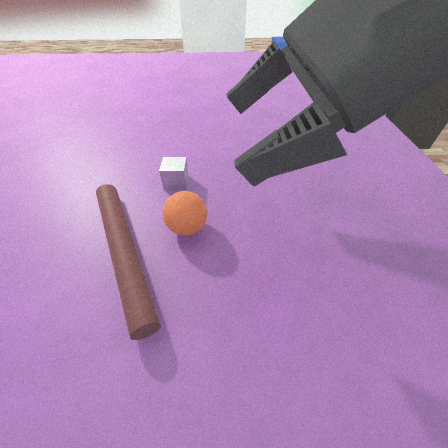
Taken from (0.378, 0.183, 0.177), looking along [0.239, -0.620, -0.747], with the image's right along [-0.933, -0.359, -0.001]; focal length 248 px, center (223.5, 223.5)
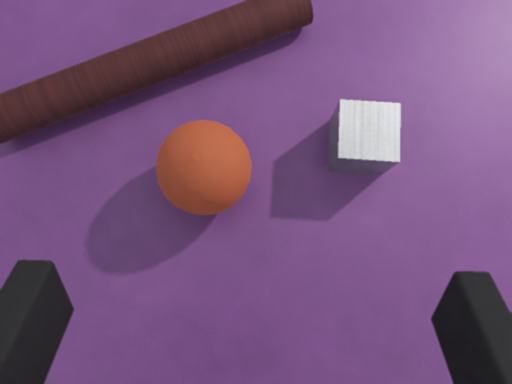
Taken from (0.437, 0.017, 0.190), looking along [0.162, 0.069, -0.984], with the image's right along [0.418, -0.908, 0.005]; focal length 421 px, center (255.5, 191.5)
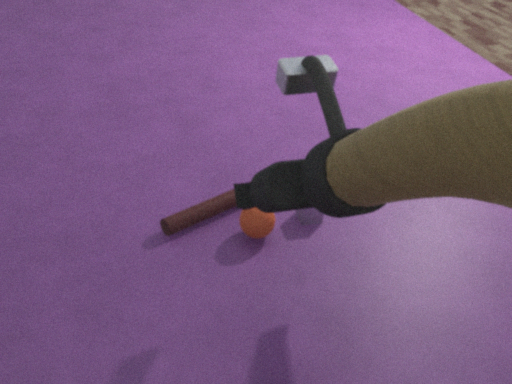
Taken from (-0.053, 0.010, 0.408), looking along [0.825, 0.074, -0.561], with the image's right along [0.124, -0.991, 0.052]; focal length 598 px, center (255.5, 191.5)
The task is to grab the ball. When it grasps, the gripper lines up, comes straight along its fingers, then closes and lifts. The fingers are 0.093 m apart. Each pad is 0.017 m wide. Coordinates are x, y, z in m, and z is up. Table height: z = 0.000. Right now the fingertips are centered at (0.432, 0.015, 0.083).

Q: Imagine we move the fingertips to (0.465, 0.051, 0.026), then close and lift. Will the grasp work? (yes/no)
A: yes

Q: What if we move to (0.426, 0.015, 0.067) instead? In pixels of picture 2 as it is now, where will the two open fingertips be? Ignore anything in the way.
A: (80, 304) and (407, 312)

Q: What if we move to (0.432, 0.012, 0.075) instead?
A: (87, 289) and (438, 298)

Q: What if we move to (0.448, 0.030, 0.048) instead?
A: (95, 217) and (369, 224)

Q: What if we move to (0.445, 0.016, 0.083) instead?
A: (84, 235) and (452, 245)

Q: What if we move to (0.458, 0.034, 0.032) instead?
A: (114, 194) and (359, 200)

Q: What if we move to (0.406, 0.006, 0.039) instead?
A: (107, 361) and (380, 368)
